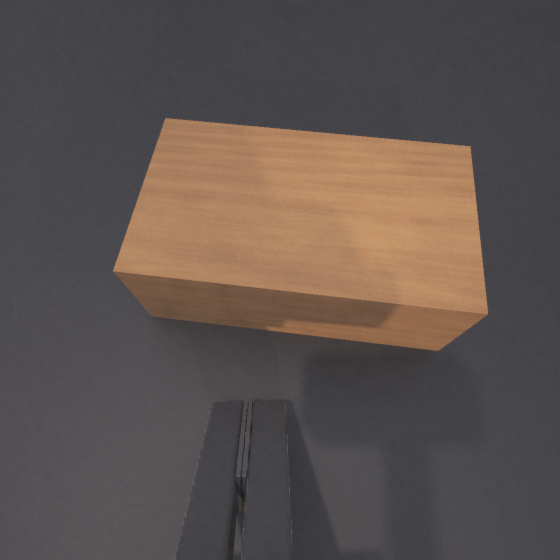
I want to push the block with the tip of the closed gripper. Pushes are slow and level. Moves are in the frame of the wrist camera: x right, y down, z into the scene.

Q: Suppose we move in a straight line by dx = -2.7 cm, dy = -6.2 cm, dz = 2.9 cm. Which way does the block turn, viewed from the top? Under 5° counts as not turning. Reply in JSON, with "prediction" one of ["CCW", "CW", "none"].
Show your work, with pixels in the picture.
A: The push goes from (249, 415) to (189, 237).
In the picture, it goes mostly up.
The center of mass is at (303, 235). Projected to the push's height, it's at (301, 252).
The push's line passes left of the center of mass.
Pushing up, left of the center of mass, turns it clockwise.
Answer: {"prediction": "CW"}
